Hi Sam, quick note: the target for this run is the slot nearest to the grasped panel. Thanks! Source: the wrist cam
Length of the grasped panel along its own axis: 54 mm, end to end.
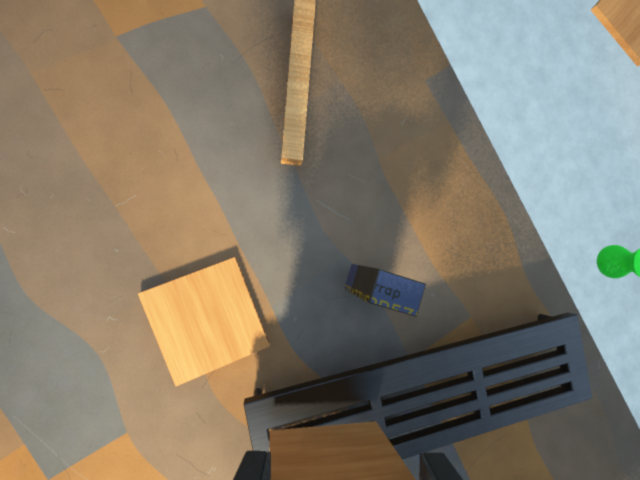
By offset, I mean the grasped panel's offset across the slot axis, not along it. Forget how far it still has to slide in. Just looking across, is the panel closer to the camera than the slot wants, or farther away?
farther away

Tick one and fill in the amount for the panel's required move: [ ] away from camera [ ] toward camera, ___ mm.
Toward camera, 1.2 mm

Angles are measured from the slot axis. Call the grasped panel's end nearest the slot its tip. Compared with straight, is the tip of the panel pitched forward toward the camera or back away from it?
The tip is pitched back away from the camera.

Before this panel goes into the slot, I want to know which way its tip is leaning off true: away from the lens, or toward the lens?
Away from the lens

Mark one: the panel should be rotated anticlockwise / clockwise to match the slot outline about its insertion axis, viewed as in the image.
anticlockwise

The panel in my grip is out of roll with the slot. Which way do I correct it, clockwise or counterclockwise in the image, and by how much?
Counterclockwise, by 12°.

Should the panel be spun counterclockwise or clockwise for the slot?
Counterclockwise
